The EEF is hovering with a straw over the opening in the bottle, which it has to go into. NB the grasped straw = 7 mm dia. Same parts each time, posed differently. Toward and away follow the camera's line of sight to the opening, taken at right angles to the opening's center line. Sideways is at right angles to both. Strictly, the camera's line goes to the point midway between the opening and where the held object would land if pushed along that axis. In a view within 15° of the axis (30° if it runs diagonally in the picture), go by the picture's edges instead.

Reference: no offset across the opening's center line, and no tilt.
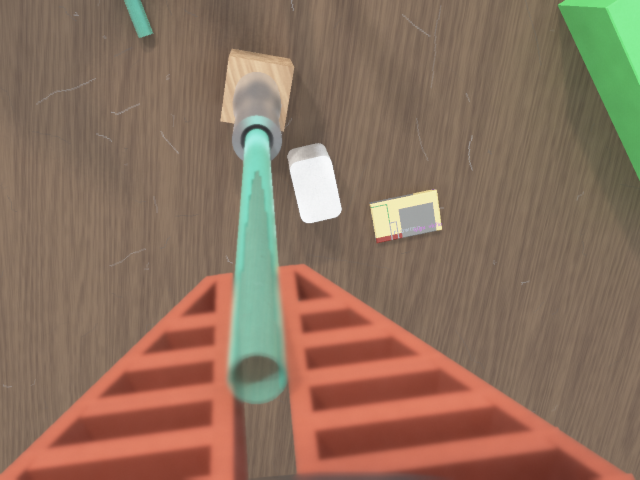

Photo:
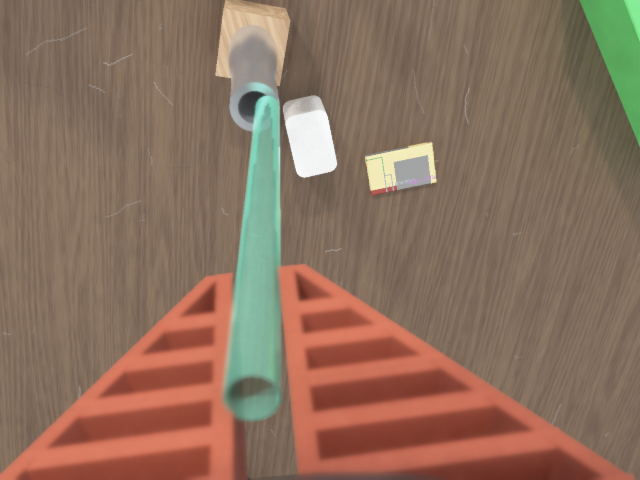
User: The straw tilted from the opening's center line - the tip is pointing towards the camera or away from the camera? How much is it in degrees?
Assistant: 0°

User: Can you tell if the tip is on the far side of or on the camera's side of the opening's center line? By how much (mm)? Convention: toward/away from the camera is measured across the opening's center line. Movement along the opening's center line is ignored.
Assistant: 1 mm to the camera's side

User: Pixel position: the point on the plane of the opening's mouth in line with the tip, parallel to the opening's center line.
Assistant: (267, 104)

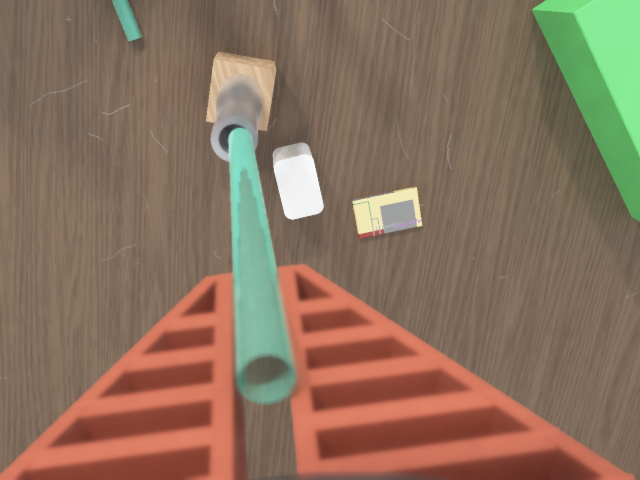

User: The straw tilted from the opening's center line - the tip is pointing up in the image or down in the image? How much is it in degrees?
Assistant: 0°

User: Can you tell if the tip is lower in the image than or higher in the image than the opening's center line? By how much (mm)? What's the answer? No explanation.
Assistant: 3 mm higher

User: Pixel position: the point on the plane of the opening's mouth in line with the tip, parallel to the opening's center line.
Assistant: (241, 130)

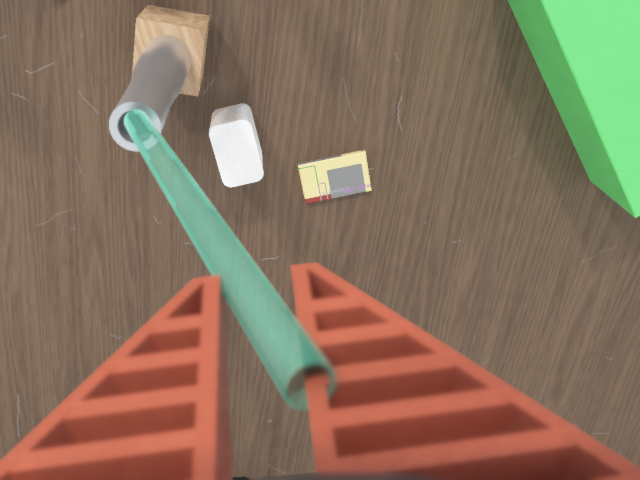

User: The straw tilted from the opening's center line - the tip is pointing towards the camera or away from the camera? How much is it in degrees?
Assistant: 10° away

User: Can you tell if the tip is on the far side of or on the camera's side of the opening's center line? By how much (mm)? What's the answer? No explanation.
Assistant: 3 mm to the camera's side

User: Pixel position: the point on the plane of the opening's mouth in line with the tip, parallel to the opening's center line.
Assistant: (138, 117)

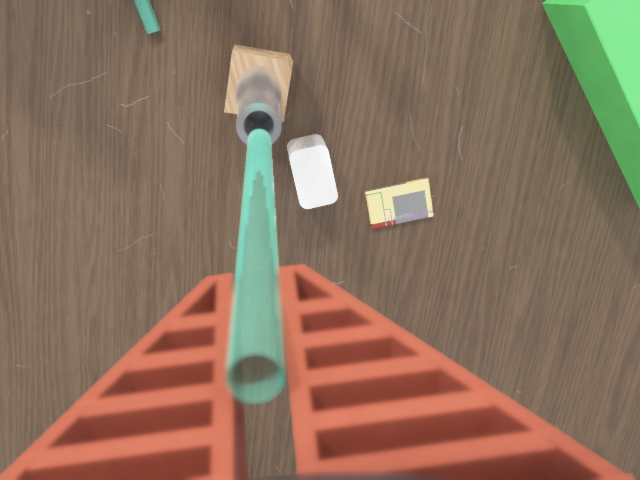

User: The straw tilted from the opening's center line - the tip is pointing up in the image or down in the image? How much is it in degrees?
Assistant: 0°

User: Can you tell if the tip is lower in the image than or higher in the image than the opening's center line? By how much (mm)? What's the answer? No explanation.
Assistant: 0 mm

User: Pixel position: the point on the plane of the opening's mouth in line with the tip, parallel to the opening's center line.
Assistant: (259, 127)

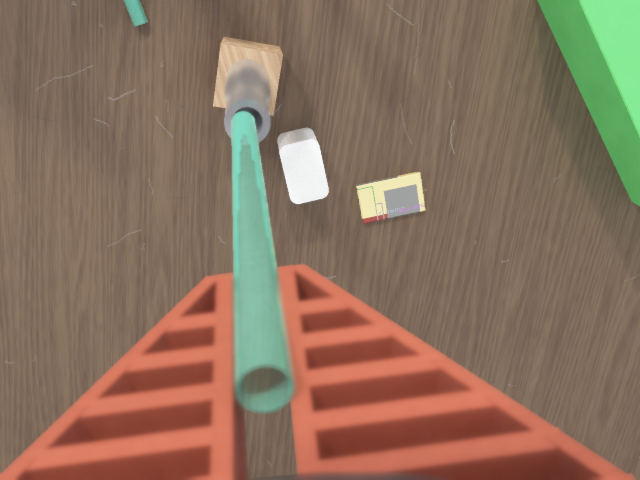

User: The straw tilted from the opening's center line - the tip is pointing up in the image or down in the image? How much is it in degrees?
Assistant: 2° up

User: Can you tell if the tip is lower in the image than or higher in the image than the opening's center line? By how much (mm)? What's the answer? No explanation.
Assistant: 4 mm higher

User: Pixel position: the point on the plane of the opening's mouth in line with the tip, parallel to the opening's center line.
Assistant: (243, 111)

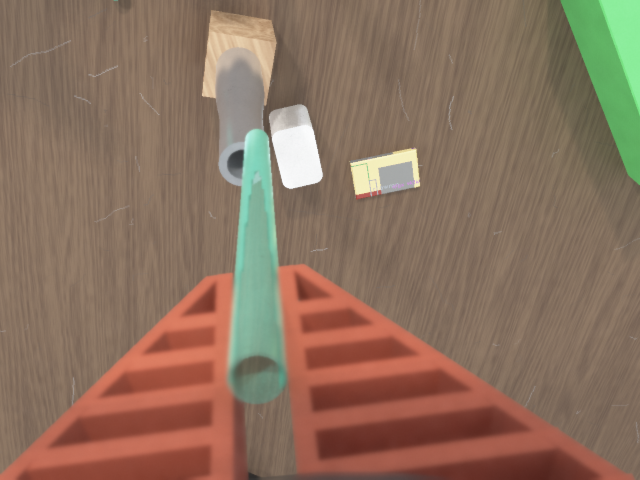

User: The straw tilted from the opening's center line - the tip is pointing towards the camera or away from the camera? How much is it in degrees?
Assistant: 11° away

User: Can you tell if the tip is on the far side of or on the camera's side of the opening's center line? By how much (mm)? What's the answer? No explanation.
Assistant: 8 mm to the camera's side

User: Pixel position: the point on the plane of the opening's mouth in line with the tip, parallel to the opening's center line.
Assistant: (256, 139)

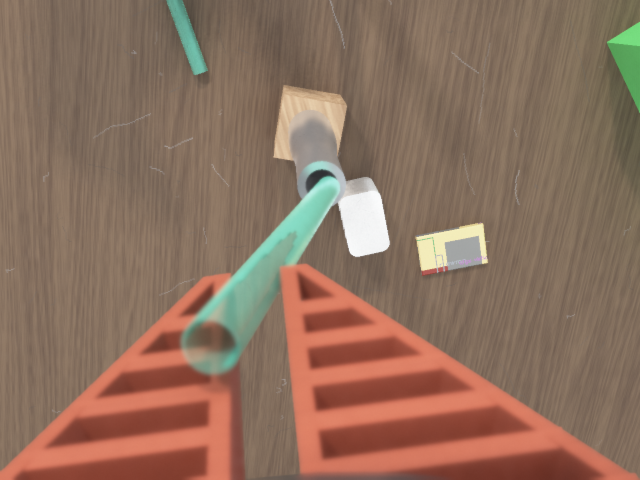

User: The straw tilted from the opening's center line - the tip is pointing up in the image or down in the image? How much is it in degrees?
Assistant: 7° down

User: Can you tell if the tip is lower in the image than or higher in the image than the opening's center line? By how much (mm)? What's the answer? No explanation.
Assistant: 1 mm lower

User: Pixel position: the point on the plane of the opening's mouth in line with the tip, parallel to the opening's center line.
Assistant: (328, 186)
